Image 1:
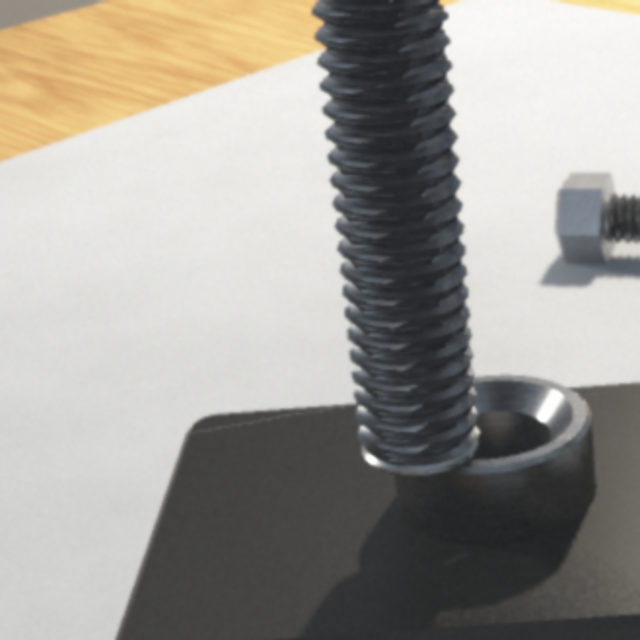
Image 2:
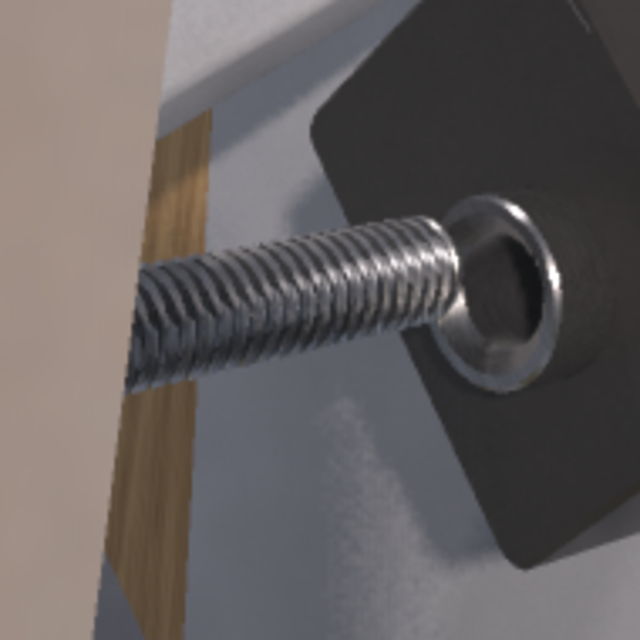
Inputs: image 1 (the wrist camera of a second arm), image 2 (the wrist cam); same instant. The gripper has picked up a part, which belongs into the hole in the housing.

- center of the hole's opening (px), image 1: (489, 418)
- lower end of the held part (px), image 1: (420, 449)
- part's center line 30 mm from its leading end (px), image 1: (387, 88)
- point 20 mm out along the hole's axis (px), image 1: (466, 194)
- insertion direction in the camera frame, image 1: [0.08, 0.85, 0.52]
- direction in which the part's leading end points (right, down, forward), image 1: [0.05, 0.86, 0.51]
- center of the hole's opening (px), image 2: (486, 294)
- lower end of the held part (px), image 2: (425, 268)
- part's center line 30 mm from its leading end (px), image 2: (158, 323)
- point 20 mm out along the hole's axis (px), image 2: (310, 328)
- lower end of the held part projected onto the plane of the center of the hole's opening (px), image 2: (427, 267)
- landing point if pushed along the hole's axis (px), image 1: (420, 453)

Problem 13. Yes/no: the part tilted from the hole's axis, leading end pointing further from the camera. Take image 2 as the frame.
yes

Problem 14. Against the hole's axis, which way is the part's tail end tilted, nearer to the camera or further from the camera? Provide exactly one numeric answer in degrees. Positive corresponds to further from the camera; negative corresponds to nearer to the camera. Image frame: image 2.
-1.6

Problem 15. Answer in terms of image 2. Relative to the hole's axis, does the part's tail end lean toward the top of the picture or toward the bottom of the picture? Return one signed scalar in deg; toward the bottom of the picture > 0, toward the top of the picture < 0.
1.3

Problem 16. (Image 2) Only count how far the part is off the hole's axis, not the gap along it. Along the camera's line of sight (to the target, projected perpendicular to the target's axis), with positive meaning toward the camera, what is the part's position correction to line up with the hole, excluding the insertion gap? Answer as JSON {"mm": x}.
{"mm": 6.9}
